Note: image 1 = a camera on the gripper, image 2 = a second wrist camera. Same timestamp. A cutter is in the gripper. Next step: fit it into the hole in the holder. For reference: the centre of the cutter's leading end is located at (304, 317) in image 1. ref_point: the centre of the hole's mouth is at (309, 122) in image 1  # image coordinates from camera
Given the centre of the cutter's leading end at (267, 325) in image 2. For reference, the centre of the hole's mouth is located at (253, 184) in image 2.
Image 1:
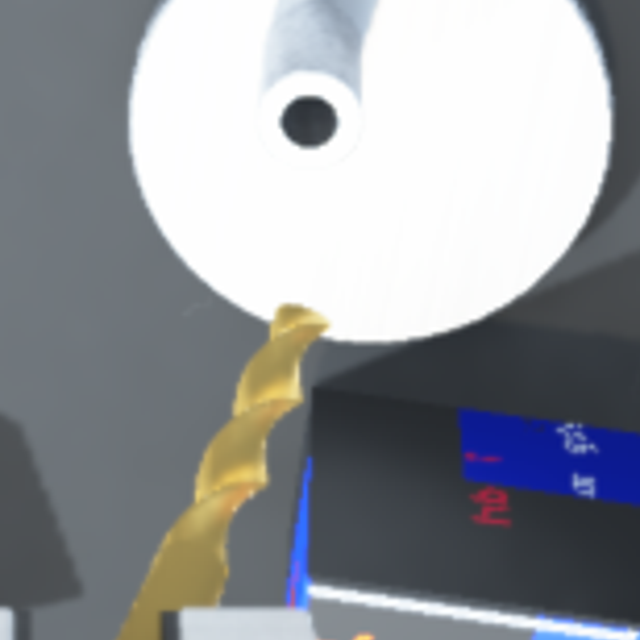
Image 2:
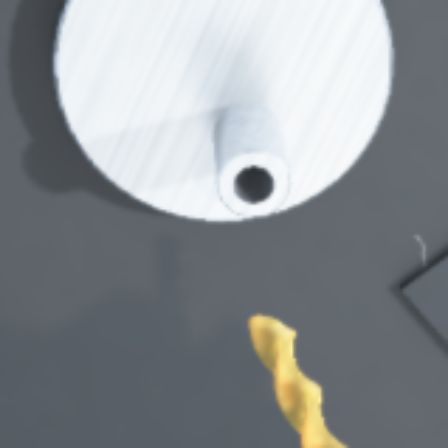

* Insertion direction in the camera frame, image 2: [-0.12, -0.39, 0.91]
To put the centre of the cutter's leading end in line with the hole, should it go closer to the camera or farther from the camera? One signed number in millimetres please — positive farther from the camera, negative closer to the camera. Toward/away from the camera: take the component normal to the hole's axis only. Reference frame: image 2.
-0.3
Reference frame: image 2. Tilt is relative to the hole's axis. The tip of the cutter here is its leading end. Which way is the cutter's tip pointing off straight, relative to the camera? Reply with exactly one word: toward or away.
toward
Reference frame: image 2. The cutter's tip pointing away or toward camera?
toward
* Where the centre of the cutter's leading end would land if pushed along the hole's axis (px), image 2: (251, 186)
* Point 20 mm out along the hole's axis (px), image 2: (260, 241)
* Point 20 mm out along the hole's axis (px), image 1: (306, 203)
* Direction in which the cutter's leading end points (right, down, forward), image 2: [-0.29, -0.42, 0.86]
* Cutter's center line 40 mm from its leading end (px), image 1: (190, 570)
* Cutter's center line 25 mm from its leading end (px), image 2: (319, 437)
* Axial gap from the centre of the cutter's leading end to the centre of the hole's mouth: 43.9 mm
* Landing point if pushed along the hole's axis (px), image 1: (312, 118)
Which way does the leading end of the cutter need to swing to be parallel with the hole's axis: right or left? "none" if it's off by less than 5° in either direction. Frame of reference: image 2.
Right
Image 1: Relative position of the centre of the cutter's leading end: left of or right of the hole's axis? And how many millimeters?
Right, 0.2 mm
